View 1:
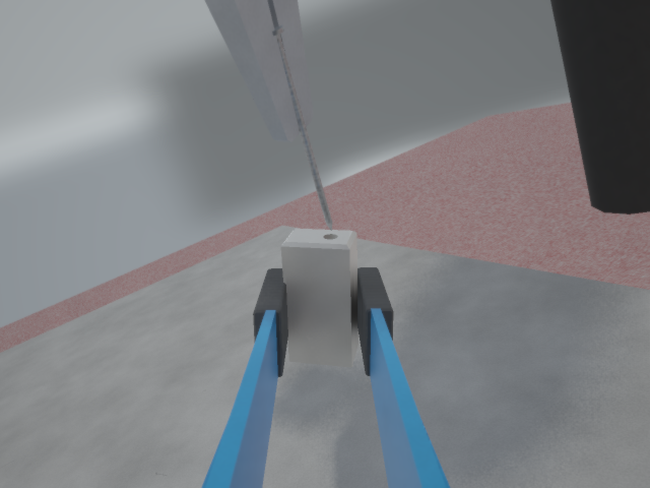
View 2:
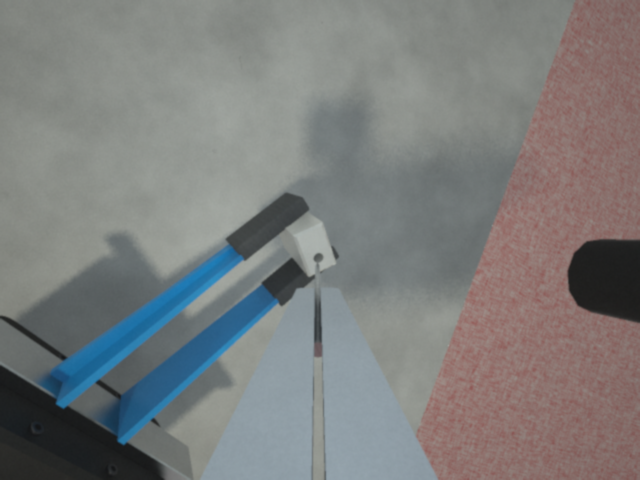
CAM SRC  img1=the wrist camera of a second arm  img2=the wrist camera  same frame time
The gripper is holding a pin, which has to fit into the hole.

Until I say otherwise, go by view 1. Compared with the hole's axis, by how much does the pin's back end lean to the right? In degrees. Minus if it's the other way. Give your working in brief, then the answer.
Tip at (331, 230)
50 mm back along its center line: (287, 77)
If it were straight, that would be at (325, 60)
The difference has a component of 36.7 px to the left
At about 3.78 px/mm, that's 36.7 / 3.78 = 9.7 mm
Its back end leans asin(9.7 / 50) = 11° that way, so its tip points to the right
So: -11
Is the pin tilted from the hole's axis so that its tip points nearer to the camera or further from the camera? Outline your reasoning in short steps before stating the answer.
If it were straight, the pin would be seen about 70° from end-on
It's seen about 53° from end-on
Its back end leans 70 - 53 = 17° nearer to the camera, so its tip points further from the camera
So: Further
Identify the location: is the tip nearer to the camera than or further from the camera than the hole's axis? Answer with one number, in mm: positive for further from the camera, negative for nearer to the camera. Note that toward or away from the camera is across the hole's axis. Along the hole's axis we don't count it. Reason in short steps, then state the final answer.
View 1: tip at (331, 230), hole at (330, 236)
View 2: tip at (317, 263), hole at (318, 257)
Let g be the gap along the axis, d the offset away from view 1's camera, and s the offset to the right in view 1
s ≈ 0.3 mm
In view 1 it looks 1.9 mm out along the axis: 0.93 g + 0.36 d = 1.9
In view 2 it looks 2.0 mm across the axis (down is positive): -0.98 d + 0.19 s = 2.0
Solving: g = 2.8 mm, d = -2.0 mm
So: -2.0
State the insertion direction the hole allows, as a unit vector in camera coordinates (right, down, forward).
[0.04, 0.93, 0.37]
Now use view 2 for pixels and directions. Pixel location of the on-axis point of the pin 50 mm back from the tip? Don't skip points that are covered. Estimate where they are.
(317, 324)
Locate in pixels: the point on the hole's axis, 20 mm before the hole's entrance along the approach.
(336, 275)
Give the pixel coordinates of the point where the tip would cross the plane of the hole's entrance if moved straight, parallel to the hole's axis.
(315, 261)
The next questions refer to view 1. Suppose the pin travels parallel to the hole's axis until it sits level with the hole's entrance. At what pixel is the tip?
(331, 238)
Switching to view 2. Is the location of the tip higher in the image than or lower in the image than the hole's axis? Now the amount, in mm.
Lower, 1.3 mm
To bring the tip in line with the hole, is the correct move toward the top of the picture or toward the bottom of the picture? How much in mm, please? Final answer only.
Up, 1.3 mm
